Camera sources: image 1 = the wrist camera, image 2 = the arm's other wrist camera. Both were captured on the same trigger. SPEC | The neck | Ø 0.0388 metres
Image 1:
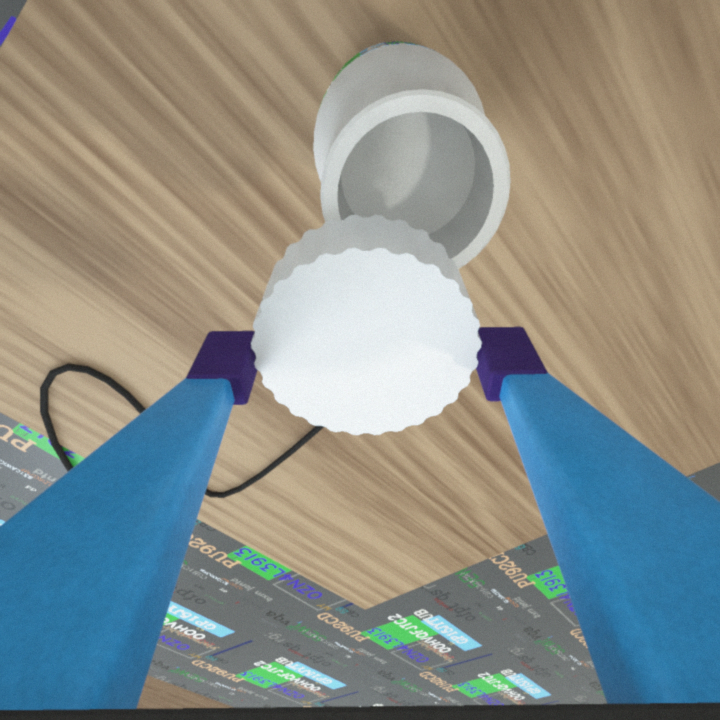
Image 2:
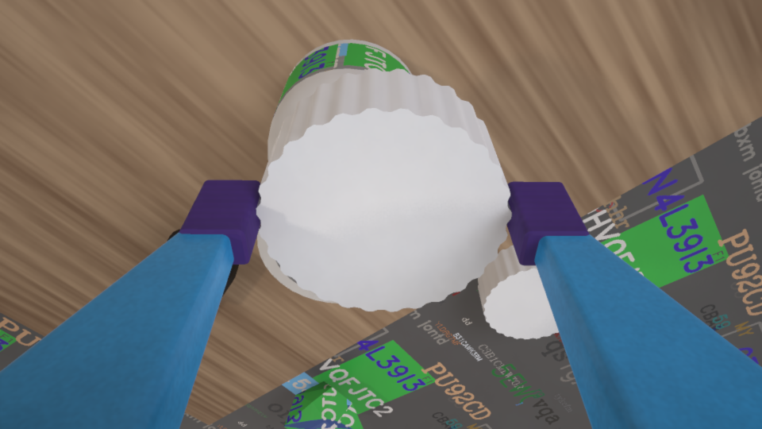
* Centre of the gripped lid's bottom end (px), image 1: [365, 312]
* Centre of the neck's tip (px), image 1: [415, 199]
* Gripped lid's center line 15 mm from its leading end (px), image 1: [366, 350]
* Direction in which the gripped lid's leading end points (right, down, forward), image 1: [0.00, -0.59, 0.81]
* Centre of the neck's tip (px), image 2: [338, 249]
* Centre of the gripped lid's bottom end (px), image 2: [383, 174]
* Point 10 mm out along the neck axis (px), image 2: [335, 278]
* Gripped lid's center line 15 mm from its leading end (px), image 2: [383, 219]
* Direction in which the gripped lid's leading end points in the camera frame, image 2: [0.00, -0.59, 0.81]
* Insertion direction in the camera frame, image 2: [0.00, -0.59, 0.81]
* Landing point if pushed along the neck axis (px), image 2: [383, 163]
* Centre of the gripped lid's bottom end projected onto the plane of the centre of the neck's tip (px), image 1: [365, 302]

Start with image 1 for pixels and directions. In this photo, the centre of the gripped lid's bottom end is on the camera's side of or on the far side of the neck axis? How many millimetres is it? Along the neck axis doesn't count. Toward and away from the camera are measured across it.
Far side, 22.3 mm

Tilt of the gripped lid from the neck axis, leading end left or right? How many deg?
0 degrees

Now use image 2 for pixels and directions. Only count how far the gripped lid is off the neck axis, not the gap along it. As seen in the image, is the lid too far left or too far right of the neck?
Too far right
